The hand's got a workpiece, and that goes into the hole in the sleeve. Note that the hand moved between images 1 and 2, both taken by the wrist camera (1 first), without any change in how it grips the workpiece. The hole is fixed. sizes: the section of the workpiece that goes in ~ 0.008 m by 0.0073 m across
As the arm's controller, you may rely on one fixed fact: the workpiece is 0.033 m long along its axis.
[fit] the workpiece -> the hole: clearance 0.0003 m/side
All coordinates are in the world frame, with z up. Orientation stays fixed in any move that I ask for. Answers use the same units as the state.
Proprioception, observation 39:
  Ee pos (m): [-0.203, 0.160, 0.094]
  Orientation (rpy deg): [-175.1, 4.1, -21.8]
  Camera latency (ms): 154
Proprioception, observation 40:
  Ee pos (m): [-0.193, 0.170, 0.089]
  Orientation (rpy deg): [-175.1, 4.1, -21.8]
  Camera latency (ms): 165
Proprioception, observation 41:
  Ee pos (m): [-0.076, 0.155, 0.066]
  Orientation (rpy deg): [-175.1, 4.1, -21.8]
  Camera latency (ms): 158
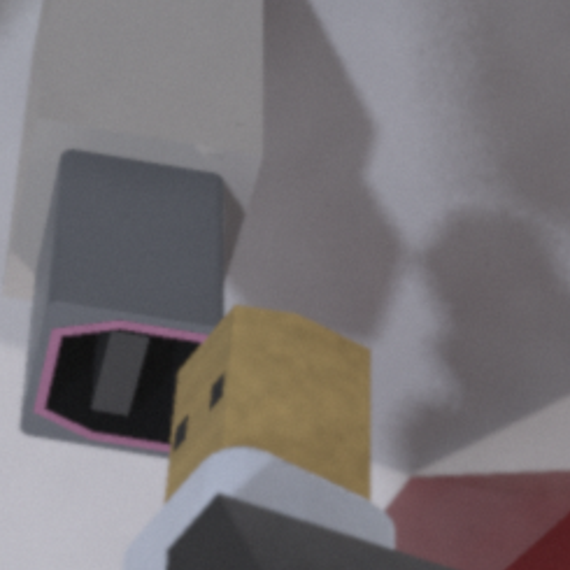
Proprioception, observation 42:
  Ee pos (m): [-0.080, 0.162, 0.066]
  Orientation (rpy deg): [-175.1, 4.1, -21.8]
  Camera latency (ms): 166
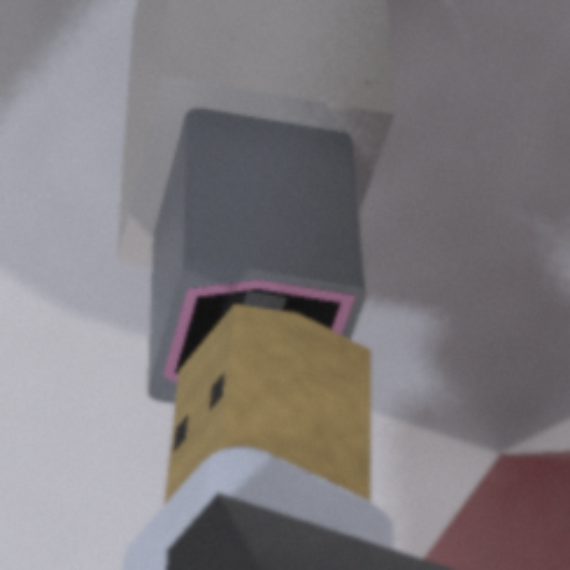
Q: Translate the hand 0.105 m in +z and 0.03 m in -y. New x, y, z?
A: [-0.080, 0.132, 0.171]

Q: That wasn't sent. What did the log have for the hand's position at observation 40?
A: [-0.193, 0.170, 0.089]

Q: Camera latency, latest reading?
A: 166 ms
